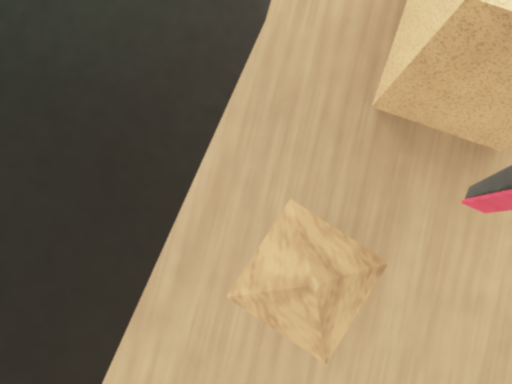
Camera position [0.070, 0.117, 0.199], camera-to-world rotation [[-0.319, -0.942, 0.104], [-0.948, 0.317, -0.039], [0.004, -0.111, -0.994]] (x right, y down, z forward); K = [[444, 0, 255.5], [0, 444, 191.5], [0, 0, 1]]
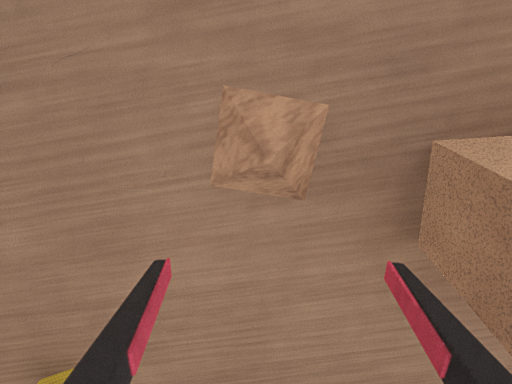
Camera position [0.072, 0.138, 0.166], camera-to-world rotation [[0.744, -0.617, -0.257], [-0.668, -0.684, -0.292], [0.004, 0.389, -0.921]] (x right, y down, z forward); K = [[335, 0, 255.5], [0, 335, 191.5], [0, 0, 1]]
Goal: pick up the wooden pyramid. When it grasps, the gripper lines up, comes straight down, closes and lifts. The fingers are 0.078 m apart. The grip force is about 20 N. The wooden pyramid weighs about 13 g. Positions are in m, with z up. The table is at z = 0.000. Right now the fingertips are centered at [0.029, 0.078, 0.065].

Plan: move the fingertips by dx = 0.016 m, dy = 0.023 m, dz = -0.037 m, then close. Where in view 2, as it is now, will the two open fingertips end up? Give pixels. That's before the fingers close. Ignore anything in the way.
[175, 163] and [355, 165]

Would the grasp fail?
Yes

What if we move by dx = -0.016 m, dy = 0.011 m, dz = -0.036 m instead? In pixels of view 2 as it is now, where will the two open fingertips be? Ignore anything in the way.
[148, 225] and [315, 227]

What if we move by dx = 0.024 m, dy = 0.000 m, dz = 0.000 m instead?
[218, 227] and [443, 230]

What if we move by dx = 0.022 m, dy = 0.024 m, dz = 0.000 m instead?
[162, 185] and [401, 188]

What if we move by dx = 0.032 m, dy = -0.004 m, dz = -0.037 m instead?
[244, 182] and [420, 185]
